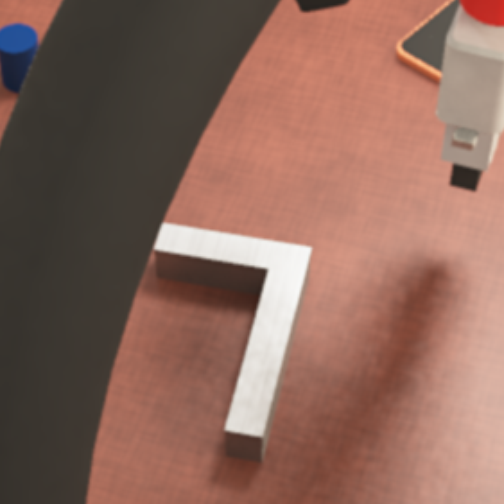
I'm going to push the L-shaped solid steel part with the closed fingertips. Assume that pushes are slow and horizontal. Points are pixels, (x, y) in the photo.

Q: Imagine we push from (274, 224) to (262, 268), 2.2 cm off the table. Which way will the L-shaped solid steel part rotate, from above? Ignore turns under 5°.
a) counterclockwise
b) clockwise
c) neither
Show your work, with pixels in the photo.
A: In the photo, it goes mostly down.
The center of mass is at (251, 318). Projected to the push's height, it's at (251, 309).
The push's line passes through the center of mass.
Pushing down, through the center of mass, slides it with almost no turn.
Answer: c
